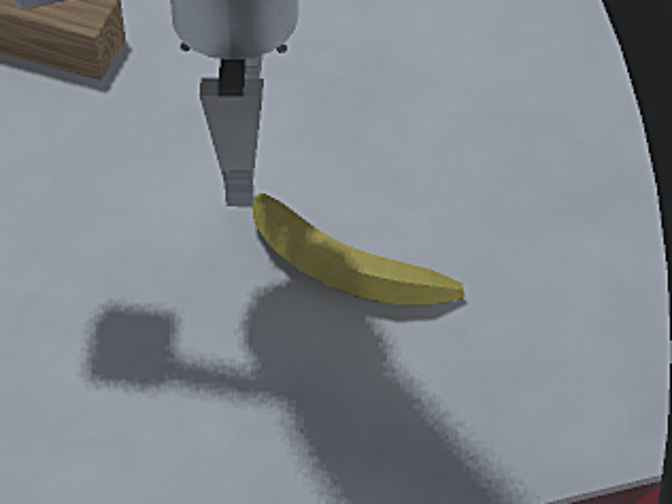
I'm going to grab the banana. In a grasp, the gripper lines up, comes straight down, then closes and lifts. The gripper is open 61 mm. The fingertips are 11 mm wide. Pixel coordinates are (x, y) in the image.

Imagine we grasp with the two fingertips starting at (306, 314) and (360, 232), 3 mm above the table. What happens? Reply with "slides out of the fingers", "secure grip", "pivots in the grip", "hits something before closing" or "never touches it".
secure grip
